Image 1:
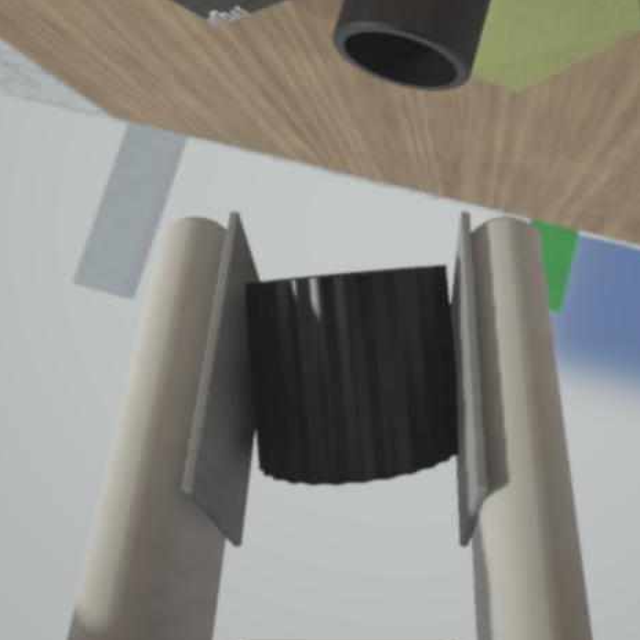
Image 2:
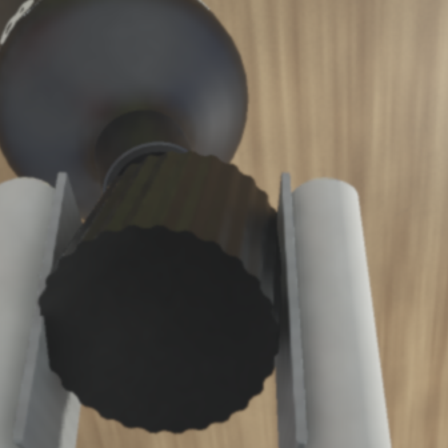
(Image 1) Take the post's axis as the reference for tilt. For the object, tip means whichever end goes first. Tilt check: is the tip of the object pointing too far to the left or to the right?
left
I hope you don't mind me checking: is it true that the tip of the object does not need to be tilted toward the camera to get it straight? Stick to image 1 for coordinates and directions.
Yes
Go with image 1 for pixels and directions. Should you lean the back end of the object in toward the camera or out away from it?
toward
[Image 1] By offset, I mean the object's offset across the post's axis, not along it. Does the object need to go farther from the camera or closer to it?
Closer to the camera, by 4.6 mm.
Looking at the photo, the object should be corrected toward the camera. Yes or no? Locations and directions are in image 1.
Yes
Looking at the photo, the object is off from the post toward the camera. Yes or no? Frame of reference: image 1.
No
